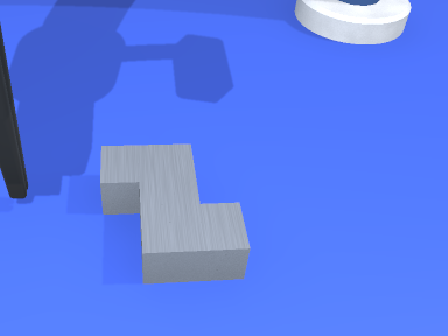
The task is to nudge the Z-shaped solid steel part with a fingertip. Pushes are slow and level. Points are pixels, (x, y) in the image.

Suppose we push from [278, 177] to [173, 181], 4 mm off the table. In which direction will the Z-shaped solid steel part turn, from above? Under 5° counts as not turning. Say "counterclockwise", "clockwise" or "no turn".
counterclockwise
